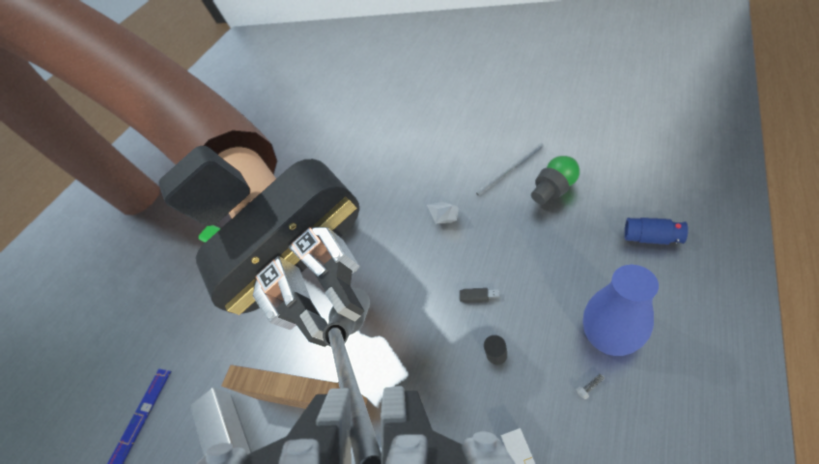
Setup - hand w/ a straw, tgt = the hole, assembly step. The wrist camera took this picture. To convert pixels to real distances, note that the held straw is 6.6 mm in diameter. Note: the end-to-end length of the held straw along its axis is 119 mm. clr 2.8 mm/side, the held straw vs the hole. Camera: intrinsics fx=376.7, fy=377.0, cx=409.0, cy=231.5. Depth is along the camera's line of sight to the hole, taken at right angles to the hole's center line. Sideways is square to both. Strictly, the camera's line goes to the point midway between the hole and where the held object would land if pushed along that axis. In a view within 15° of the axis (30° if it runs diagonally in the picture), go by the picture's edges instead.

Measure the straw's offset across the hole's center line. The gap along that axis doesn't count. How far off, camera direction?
5 mm too close to the camera.

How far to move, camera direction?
5 mm away from the camera.

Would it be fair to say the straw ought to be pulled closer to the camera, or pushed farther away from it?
pushed

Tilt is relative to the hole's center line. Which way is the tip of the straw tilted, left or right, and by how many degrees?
Left, 12 degrees

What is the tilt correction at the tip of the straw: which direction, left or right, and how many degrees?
Right, 12°

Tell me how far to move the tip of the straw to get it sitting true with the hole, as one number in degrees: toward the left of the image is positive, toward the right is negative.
-12°
